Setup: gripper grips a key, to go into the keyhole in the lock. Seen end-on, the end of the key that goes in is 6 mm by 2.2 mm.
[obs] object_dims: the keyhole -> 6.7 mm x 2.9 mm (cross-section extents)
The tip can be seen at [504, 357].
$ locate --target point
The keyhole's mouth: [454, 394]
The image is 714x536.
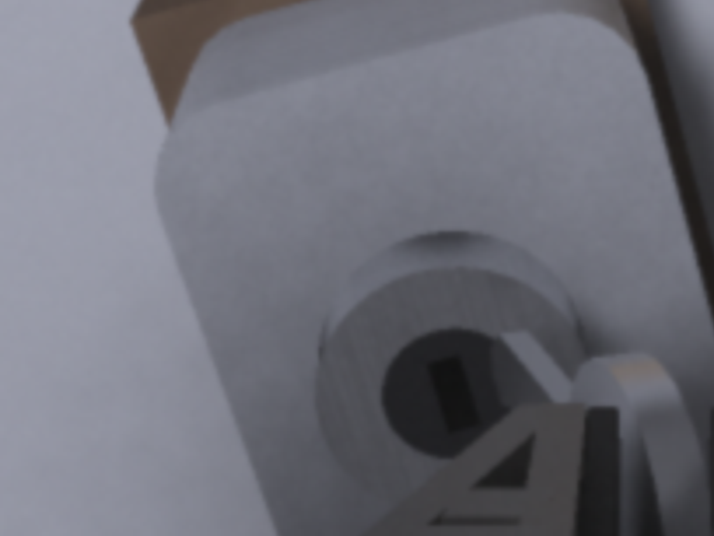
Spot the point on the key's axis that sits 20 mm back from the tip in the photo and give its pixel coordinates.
[577, 448]
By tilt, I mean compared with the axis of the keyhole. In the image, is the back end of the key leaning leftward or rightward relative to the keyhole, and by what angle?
Rightward, 13°
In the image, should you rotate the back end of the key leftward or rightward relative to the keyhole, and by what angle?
Leftward, 13°
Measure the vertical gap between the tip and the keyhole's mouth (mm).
9.0
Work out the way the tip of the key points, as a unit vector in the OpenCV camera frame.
[-0.32, -0.21, 0.92]
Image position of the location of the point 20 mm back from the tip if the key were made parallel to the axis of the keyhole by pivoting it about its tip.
[515, 480]
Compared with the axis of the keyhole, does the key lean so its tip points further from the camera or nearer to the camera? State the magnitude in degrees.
5 degrees further
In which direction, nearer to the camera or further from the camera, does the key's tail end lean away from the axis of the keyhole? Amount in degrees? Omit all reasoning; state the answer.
5 degrees nearer
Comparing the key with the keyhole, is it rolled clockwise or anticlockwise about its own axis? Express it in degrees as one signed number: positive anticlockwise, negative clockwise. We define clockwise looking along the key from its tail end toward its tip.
-14
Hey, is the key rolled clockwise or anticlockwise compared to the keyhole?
Clockwise
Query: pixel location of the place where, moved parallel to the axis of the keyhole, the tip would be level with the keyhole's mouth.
[500, 311]
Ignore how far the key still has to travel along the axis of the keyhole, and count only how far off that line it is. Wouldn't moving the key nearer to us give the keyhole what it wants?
No
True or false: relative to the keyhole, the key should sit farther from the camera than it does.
True
